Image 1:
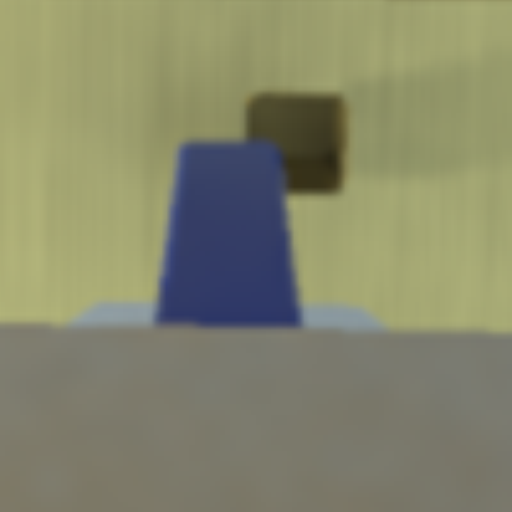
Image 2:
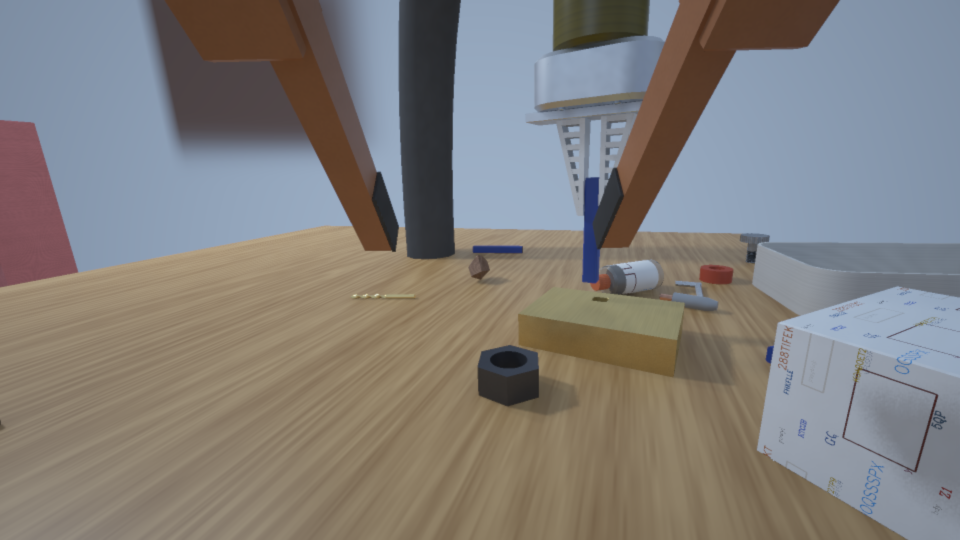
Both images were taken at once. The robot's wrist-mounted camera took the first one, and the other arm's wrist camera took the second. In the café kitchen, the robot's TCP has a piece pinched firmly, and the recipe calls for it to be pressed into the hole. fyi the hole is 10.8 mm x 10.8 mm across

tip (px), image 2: (590, 281)
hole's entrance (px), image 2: (600, 299)
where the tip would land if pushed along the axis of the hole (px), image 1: (229, 164)

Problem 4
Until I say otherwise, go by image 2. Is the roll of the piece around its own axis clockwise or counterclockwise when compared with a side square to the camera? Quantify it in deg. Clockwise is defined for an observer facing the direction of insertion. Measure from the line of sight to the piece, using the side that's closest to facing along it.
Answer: Hard to tell from this view: probably between 25° clockwise and 8° counterclockwise. A closer look or another angle would help.
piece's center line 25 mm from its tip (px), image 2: (591, 247)
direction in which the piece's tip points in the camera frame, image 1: [0.01, -0.23, 0.97]

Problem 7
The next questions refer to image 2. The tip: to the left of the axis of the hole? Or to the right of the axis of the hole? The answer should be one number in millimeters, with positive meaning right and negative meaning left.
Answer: -7
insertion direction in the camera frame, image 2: [0.03, 0.97, 0.24]
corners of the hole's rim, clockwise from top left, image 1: (246, 93), (348, 95), (345, 195), (244, 193)
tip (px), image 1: (228, 191)
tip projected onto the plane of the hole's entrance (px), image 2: (589, 298)
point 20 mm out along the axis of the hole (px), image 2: (601, 272)
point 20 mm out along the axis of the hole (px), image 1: (303, 184)
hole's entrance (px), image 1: (296, 144)
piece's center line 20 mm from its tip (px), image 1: (228, 243)

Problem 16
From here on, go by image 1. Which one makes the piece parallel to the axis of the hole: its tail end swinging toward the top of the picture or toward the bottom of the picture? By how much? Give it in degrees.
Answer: 1° up
